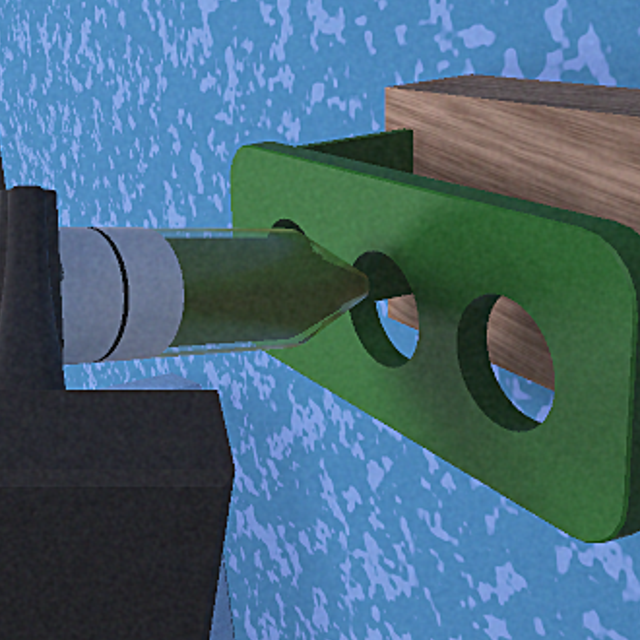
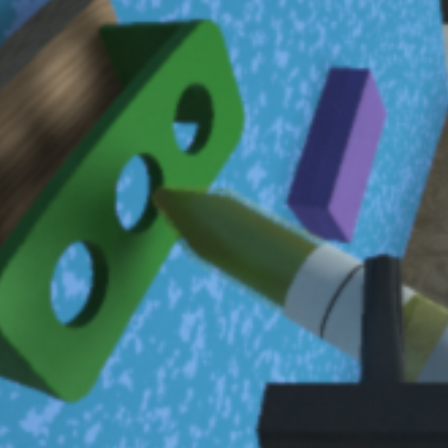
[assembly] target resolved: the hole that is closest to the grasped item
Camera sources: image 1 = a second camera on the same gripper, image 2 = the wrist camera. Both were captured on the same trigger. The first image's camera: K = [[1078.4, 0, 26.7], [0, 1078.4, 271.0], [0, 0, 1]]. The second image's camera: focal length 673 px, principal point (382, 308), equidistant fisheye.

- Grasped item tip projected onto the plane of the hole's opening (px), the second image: (153, 193)
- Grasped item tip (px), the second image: (159, 194)
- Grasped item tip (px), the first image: (358, 285)
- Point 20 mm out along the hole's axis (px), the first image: (280, 330)
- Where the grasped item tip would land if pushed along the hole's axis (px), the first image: (368, 283)
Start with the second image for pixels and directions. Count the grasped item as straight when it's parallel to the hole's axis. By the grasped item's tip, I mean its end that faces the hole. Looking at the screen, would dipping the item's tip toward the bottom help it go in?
Yes
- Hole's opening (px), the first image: (381, 309)
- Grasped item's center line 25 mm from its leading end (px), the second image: (231, 236)
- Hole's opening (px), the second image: (141, 193)
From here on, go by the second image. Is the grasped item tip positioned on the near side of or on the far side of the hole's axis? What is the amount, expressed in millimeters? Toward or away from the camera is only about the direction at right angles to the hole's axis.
5.3 mm to the far side
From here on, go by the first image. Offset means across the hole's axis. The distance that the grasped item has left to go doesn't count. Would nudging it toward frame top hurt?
Yes
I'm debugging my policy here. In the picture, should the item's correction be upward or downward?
Downward
